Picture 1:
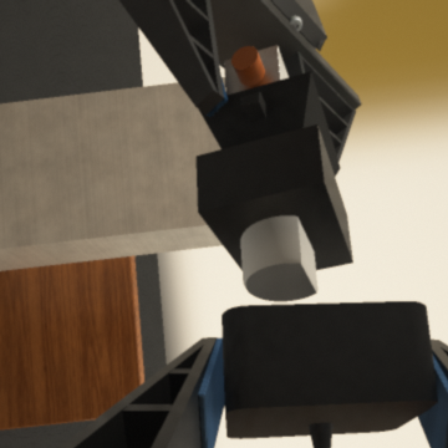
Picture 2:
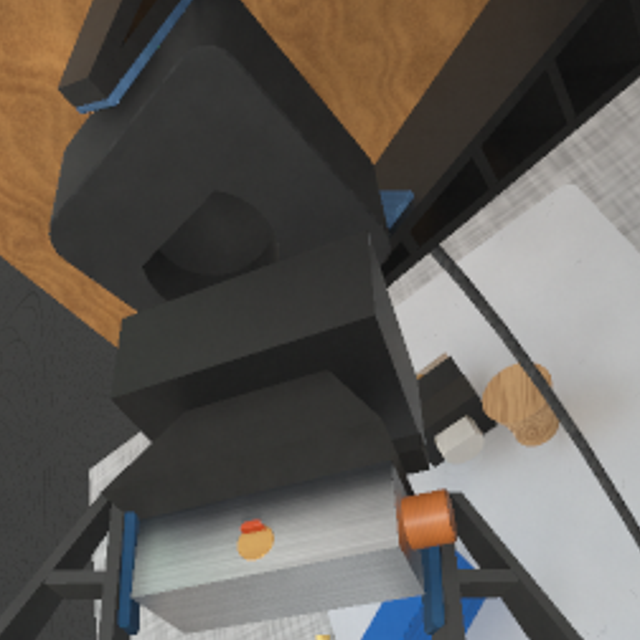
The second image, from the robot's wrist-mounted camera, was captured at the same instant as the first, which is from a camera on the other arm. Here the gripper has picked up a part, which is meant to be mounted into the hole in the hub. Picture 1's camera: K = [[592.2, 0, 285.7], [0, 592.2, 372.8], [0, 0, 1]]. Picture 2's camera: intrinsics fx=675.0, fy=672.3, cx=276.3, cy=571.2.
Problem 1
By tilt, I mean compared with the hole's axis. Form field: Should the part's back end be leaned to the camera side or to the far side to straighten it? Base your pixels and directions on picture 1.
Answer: The back end should be leaned 4.4° to the camera side.
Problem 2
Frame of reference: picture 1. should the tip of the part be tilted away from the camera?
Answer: yes
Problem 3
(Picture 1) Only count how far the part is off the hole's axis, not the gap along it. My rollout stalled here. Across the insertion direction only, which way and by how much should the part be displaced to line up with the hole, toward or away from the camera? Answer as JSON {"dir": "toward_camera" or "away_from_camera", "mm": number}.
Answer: {"dir": "away_from_camera", "mm": 9.4}
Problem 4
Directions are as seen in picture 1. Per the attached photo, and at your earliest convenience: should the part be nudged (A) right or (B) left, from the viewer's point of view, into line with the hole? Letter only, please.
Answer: A
